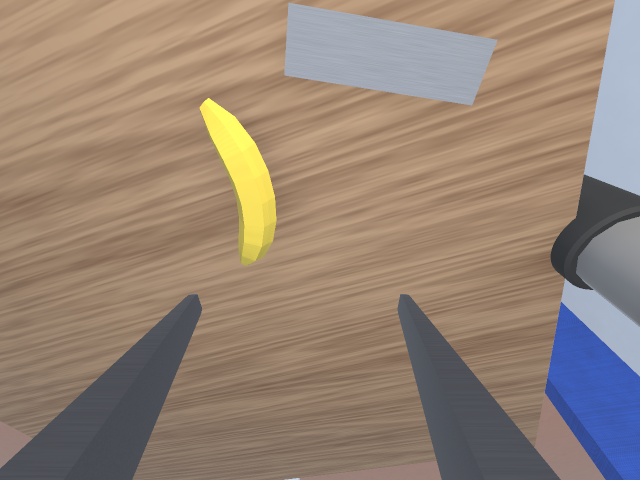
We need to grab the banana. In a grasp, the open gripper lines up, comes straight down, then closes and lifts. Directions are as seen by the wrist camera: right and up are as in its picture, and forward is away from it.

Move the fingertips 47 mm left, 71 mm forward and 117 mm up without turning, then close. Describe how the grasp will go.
It slips out of the fingers as they lift.

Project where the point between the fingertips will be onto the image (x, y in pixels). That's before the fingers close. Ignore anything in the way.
[238, 108]

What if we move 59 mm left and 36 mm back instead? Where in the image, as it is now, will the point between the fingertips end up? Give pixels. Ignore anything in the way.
[87, 329]

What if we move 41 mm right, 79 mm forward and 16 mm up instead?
[365, 254]
